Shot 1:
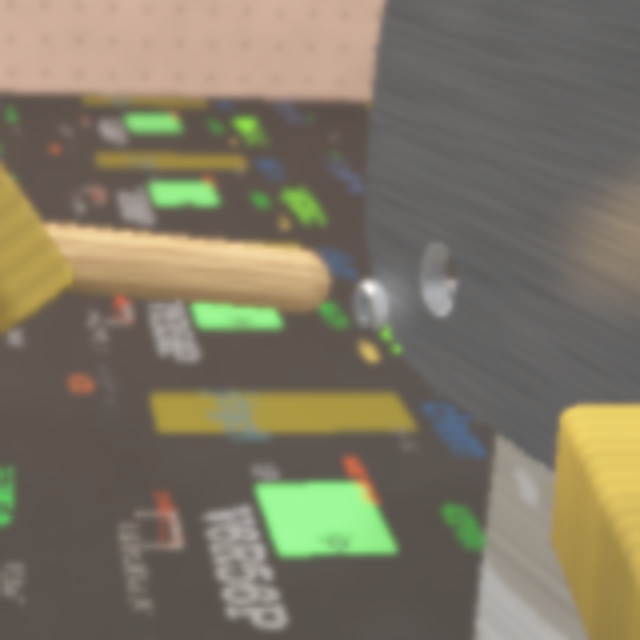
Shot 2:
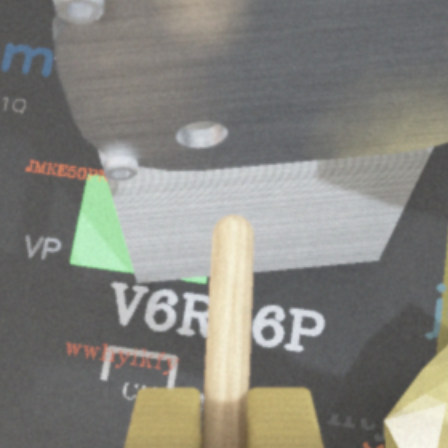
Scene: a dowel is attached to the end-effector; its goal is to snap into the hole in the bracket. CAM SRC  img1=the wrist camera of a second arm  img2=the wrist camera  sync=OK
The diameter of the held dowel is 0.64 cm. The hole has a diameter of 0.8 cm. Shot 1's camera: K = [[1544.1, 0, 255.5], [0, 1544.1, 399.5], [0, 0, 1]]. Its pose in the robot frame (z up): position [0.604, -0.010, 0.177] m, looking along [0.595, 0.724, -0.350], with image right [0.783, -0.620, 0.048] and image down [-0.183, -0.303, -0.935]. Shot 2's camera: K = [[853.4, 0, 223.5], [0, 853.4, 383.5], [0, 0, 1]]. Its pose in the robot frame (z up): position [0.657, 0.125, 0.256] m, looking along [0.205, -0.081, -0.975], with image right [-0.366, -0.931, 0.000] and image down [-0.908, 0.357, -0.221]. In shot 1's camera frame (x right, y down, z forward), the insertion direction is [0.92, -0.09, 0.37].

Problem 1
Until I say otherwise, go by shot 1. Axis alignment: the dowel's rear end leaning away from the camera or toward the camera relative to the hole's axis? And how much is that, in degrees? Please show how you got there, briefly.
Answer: If it were straight, the dowel would be seen about 65° from end-on
It's seen about 71° from end-on
Its rear end leans 71 - 65 = 6° away from the camera, so its leading end points toward the camera
Answer: Away, 6°
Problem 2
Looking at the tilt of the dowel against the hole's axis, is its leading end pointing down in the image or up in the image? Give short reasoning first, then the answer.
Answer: Leading end at [326, 284]
20 mm back along its center line: [137, 265]
If it were straight, that would be at [142, 298]
The difference has a component of 32.7 px up in the image
At about 10.15 px/mm, that's 32.7 / 10.15 = 3.2 mm
Its rear end leans asin(3.2 / 20) = 9° that way, so its leading end points down in the image
Answer: Down
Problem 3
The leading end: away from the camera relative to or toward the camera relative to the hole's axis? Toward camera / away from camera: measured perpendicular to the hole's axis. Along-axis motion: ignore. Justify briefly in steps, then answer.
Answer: Shot 1: leading end at [326, 284], hole at [438, 279]
Shot 2: leading end at [234, 217], hole at [201, 135]
Let g be the gap along the axis, d the offset away from shot 1's camera, and s the offset downward in shot 1
s ≈ -0.2 mm
In shot 1 it looks 11.4 mm out along the axis: 0.87 g + 0.49 d = 11.4
In shot 2 it looks 3.7 mm across the axis (right is positive): -0.96 d + 0.28 s = 3.7
Solving: g = 15.3 mm, d = -3.9 mm
Answer: Toward
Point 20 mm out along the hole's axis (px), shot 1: [270, 291]
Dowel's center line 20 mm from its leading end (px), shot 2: [228, 337]
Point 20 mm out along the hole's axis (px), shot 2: [213, 252]
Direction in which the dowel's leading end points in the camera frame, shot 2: [0.04, -0.94, 0.34]
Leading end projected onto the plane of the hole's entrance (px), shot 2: [224, 128]
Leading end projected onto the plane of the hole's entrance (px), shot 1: [456, 275]
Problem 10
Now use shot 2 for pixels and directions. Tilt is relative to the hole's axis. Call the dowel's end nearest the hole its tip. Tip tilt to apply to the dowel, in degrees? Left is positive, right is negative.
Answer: +8°
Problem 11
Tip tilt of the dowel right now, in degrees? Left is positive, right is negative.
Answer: -8°
